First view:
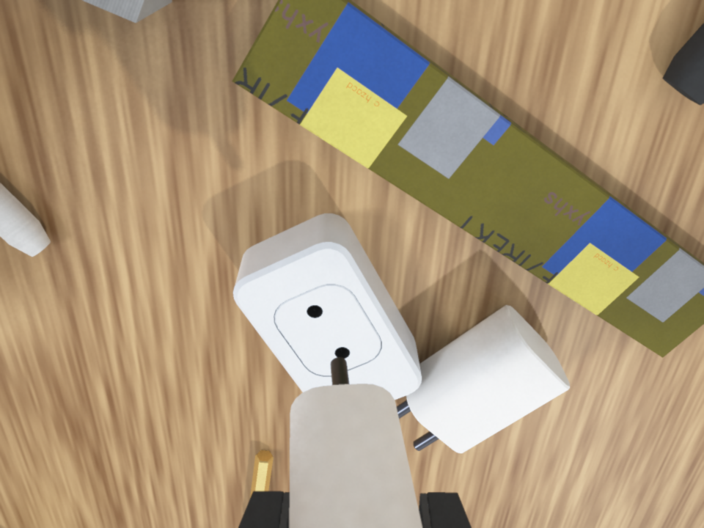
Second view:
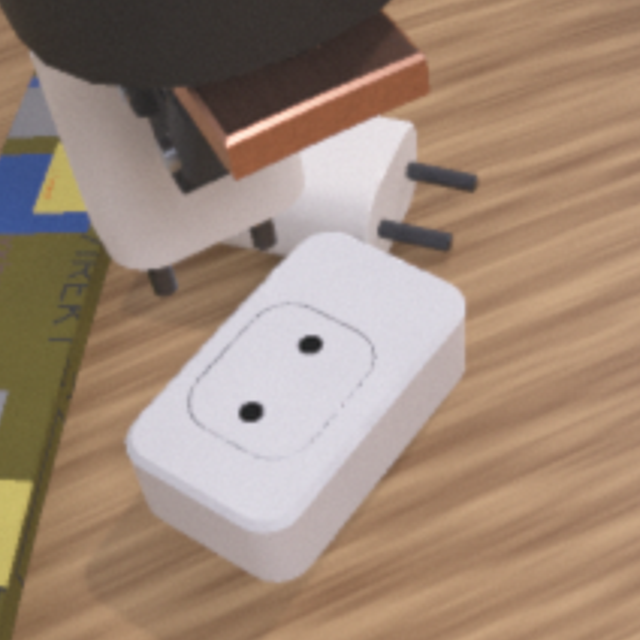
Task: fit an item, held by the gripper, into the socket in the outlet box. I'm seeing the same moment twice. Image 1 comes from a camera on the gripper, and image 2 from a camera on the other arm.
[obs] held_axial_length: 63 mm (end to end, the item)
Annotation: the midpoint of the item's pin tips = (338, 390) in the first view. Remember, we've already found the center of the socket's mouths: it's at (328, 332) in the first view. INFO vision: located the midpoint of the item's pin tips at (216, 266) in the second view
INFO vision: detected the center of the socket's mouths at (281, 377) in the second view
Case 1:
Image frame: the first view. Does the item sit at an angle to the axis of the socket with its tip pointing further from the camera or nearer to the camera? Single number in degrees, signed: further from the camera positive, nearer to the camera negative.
2
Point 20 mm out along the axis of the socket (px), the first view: (328, 375)
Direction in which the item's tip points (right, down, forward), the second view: [0.06, 0.47, 0.88]
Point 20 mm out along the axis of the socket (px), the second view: (268, 311)
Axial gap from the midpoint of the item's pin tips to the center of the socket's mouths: 34 mm
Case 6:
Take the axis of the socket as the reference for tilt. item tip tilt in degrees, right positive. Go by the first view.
-4
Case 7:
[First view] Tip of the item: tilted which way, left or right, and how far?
4° to the left
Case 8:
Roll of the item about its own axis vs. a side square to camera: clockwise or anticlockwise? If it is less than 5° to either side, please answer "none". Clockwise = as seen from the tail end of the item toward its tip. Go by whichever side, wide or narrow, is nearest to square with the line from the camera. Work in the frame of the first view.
none
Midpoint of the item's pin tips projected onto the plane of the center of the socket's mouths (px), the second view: (242, 381)
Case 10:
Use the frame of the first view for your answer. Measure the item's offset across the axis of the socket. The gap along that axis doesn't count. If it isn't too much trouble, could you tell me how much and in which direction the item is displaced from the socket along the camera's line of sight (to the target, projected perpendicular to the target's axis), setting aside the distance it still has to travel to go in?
7 mm toward the camera
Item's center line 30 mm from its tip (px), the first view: (348, 481)
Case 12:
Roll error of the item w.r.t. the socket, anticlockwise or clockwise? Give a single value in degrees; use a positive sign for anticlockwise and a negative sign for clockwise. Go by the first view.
-27
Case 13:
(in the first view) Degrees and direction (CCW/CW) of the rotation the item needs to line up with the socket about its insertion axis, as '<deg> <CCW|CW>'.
27 CCW
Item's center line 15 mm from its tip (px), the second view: (198, 203)
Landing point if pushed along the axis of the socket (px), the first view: (338, 315)
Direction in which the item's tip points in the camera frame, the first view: [-0.09, -0.50, 0.86]
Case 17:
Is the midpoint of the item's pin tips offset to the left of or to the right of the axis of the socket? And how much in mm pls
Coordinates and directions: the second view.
Left, 7 mm
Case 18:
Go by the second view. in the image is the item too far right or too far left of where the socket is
too far left
